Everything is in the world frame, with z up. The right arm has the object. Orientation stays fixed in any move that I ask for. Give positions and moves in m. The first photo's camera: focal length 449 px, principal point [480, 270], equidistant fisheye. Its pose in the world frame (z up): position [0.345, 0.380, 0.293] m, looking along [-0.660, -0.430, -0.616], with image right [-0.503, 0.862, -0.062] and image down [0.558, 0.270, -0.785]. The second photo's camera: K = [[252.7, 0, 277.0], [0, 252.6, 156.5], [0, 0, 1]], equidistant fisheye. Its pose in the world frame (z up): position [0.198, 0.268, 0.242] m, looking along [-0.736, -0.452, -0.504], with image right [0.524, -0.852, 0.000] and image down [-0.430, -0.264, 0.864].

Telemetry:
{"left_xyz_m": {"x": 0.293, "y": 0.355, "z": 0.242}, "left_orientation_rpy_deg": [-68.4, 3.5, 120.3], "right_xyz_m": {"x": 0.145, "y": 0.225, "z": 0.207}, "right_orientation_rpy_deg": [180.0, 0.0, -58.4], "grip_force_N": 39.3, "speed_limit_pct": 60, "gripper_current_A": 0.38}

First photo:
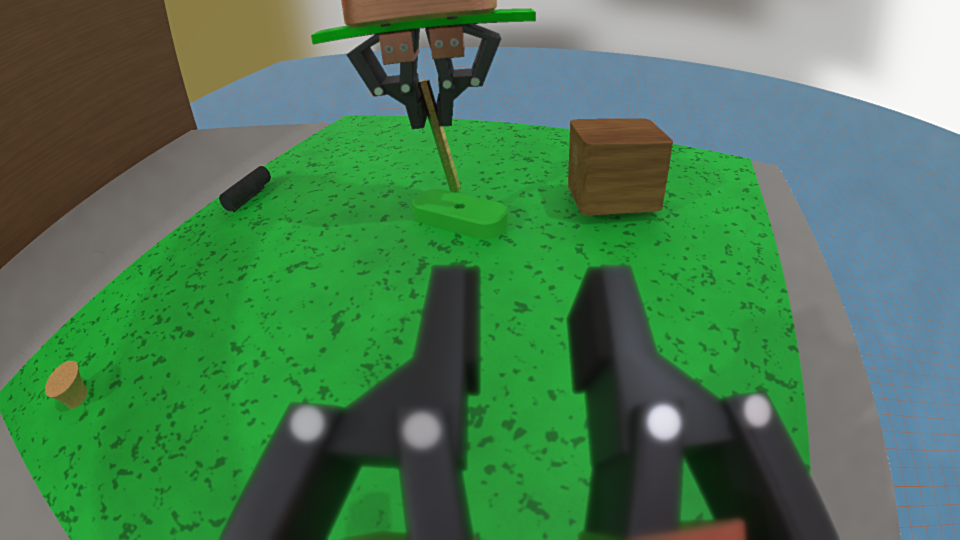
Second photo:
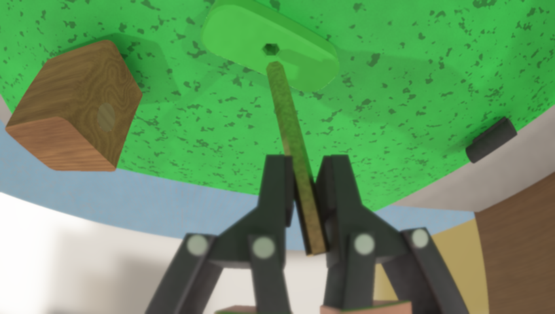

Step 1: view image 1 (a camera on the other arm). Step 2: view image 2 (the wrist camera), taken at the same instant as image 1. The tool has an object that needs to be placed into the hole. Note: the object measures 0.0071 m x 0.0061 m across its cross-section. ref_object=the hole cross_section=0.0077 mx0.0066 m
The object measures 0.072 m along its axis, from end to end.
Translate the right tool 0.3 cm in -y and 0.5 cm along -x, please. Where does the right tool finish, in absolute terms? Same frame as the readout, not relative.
{"x": 0.140, "y": 0.222, "z": 0.207}

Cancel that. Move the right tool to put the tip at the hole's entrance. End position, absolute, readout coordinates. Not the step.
{"x": 0.144, "y": 0.226, "z": 0.196}
